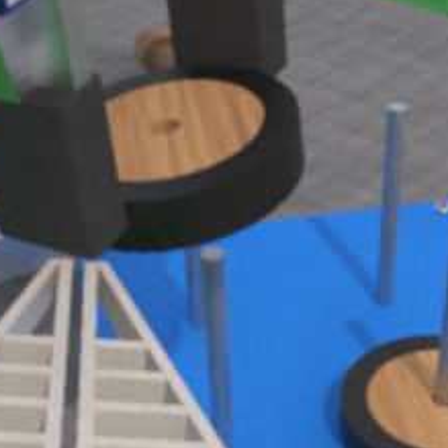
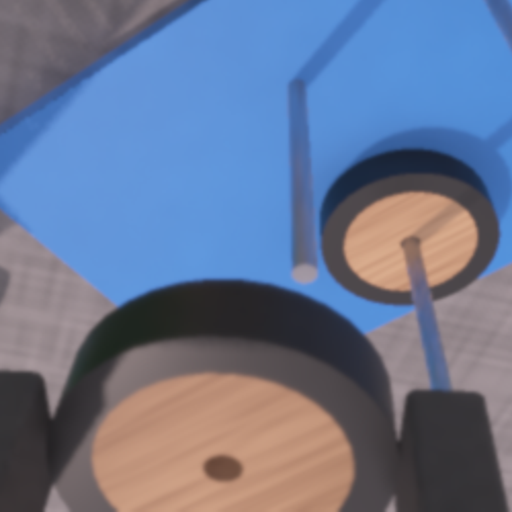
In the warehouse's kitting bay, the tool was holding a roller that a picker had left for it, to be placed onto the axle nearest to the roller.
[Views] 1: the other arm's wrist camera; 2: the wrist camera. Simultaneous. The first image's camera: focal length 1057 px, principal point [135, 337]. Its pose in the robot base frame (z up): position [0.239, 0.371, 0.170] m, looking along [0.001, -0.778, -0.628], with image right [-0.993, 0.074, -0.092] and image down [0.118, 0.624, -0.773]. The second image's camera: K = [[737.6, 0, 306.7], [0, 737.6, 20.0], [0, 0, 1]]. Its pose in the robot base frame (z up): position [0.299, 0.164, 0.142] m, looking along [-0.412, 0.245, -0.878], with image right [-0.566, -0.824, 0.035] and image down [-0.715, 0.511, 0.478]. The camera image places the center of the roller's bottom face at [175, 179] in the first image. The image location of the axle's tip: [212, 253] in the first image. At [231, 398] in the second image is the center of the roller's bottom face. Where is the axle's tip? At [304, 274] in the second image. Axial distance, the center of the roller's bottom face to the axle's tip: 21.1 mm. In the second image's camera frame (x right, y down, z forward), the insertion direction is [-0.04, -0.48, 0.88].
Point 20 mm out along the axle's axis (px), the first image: [207, 156]
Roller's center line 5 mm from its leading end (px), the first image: [170, 153]
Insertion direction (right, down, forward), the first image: [0.09, 0.77, 0.63]
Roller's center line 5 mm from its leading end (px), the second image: [227, 433]
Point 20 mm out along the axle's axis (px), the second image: [309, 390]
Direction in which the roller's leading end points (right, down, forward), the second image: [0.01, -0.40, 0.92]
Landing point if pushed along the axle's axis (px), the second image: [239, 273]
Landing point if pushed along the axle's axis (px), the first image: [183, 284]
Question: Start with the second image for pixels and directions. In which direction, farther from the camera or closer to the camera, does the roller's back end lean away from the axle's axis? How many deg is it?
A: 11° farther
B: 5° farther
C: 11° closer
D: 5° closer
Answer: D
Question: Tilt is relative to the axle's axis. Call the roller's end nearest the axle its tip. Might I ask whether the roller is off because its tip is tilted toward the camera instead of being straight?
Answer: No
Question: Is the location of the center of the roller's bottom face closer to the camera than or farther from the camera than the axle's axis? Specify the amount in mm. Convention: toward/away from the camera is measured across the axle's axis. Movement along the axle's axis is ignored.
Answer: Closer, 0.2 mm
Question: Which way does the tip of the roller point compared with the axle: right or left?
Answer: Right
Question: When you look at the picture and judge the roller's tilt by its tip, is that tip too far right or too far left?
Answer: The tip is too far right.
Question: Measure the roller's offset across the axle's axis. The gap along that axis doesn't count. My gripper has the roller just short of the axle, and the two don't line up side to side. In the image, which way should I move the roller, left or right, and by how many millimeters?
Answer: Right, 10.3 mm
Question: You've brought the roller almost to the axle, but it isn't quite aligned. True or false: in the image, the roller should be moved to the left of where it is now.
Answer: False
